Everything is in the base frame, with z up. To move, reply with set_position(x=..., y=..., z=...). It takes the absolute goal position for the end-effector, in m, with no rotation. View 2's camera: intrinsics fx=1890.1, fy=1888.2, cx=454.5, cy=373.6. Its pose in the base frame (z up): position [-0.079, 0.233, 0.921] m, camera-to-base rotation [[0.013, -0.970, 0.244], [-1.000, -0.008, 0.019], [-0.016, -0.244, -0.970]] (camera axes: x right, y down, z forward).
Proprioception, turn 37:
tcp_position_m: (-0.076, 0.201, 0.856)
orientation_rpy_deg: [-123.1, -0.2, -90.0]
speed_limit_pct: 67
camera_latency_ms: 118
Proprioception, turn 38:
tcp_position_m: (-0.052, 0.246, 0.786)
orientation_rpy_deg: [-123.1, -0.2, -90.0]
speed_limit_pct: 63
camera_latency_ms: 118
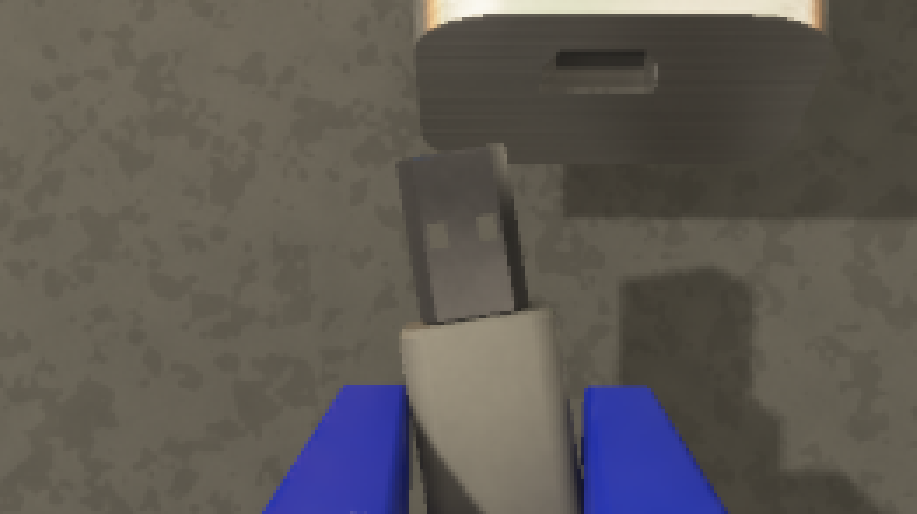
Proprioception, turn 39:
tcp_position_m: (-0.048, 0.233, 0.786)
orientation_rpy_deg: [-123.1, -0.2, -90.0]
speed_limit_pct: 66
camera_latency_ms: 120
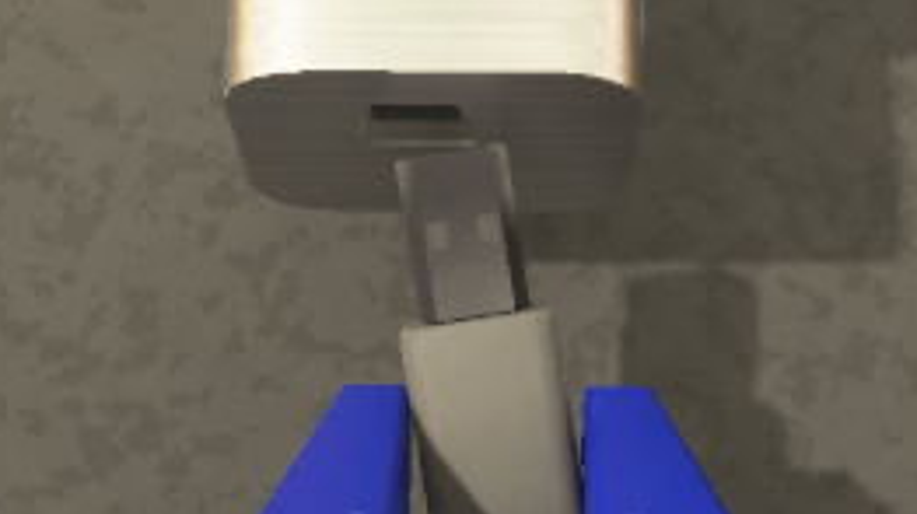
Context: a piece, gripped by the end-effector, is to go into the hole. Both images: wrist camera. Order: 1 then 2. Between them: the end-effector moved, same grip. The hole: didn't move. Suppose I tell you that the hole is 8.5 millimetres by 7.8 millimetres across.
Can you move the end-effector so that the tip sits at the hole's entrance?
set_position(x=-0.046, y=0.235, z=0.786)

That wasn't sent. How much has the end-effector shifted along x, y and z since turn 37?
(0.028, 0.032, -0.070)

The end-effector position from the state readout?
(-0.048, 0.233, 0.786)

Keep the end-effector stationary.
set_position(x=-0.048, y=0.233, z=0.786)
